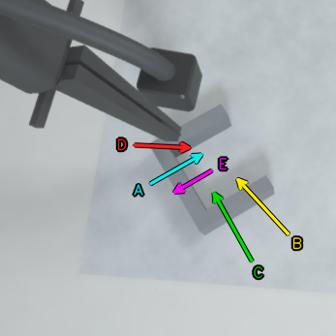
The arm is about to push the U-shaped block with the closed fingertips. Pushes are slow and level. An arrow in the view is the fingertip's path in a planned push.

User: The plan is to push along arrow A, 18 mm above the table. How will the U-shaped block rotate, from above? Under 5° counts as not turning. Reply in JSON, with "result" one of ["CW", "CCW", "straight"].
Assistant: {"result": "CW"}
